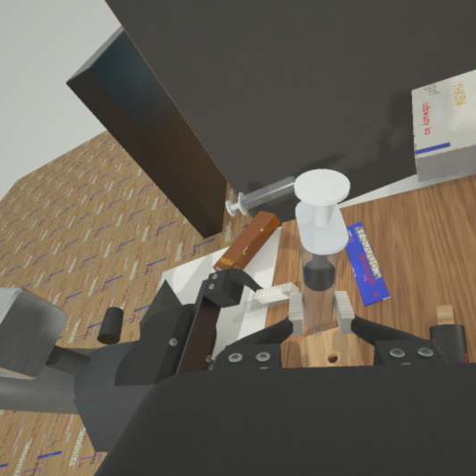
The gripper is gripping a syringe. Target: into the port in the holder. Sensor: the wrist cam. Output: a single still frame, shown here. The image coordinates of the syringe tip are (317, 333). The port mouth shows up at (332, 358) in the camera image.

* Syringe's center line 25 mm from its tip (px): (318, 306)
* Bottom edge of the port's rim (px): (332, 363)
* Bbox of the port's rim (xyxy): [327, 353, 337, 363]
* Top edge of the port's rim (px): (332, 353)
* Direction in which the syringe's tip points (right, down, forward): [0.03, 0.61, 0.79]
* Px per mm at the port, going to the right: 1.6
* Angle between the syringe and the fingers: 62°
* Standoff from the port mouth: 0.0244 m
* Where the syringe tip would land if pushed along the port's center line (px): (331, 351)
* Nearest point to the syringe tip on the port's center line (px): (318, 340)
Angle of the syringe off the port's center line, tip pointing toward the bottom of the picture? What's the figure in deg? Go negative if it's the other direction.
+2
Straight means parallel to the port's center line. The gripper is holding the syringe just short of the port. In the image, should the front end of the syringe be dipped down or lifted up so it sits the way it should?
up
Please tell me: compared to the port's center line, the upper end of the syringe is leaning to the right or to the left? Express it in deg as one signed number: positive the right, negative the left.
+21
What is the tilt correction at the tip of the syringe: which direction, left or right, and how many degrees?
Right, 21°
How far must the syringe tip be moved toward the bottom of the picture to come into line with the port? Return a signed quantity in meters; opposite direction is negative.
+0.0043
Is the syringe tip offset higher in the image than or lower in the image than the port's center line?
Higher
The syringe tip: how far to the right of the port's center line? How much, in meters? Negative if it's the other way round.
-0.0006
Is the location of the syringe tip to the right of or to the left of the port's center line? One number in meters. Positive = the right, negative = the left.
-0.0006
